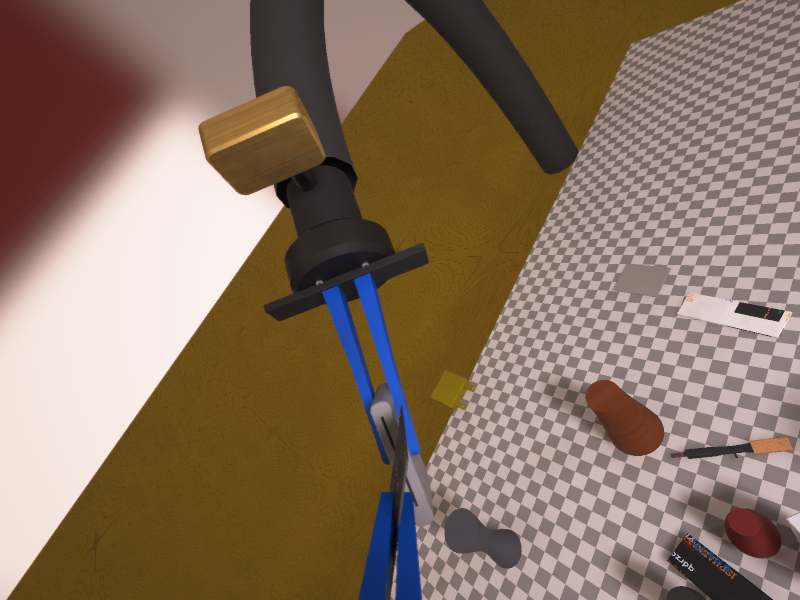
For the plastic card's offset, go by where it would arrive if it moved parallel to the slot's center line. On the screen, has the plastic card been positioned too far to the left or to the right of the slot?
It has been positioned too far to the left.
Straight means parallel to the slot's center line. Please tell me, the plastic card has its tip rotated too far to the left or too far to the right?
Too far to the left.
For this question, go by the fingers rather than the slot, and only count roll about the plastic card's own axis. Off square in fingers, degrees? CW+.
+8°
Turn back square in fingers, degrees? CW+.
-8°
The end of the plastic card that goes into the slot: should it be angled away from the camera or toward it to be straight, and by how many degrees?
Toward the camera, 5°
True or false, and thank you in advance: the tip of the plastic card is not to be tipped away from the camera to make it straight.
True
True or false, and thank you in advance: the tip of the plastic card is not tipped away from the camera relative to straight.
False
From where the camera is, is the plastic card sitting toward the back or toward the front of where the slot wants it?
front
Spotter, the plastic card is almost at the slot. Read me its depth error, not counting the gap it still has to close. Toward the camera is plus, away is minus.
+5.6 mm
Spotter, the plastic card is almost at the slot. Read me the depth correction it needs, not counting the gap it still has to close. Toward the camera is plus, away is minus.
-5.6 mm
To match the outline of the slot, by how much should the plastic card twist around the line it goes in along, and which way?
Anticlockwise, 29°.
